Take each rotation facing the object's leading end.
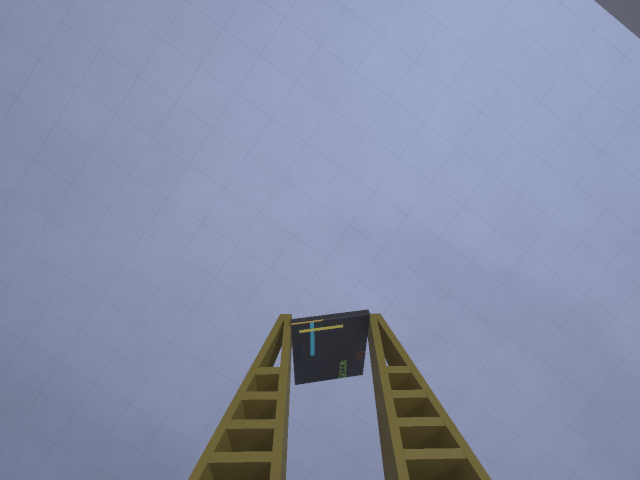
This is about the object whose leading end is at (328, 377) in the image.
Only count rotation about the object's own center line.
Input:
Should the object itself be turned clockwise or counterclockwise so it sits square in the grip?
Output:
counterclockwise
